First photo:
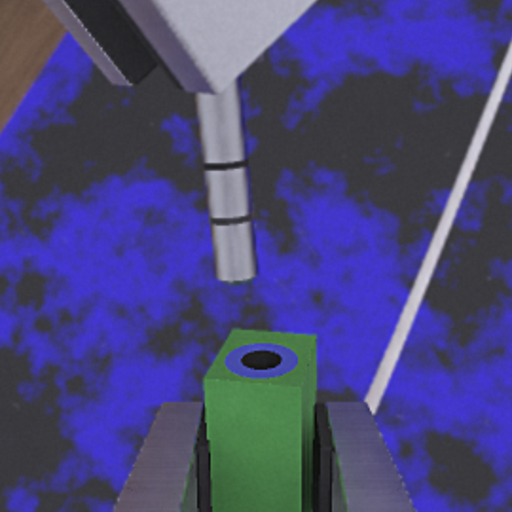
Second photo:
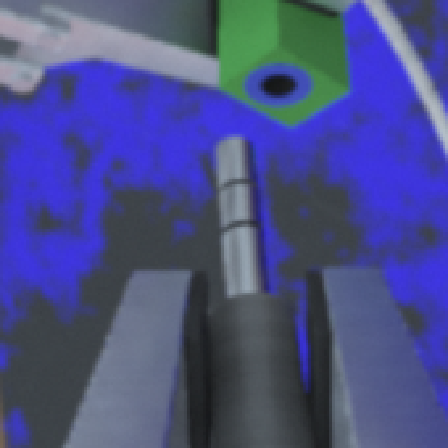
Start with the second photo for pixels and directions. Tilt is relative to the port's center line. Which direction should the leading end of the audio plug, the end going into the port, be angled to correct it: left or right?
right

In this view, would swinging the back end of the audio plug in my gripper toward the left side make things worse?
No

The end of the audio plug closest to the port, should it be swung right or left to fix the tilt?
It should be swung right.

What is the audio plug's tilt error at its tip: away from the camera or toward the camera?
The tip is off by 2° away from the camera.

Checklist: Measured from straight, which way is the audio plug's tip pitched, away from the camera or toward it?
The tip is pitched 2° away from the camera.

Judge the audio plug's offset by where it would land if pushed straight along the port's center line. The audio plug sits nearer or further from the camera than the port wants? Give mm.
Nearer, 8 mm.

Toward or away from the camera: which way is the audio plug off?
Toward the camera

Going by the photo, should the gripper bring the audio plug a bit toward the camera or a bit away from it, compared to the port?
A bit away from the camera, 8 mm.

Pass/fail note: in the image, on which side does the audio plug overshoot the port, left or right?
Left

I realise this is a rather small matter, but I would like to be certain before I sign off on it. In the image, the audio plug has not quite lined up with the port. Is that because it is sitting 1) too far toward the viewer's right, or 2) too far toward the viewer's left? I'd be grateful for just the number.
2

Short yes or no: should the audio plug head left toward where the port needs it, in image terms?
No
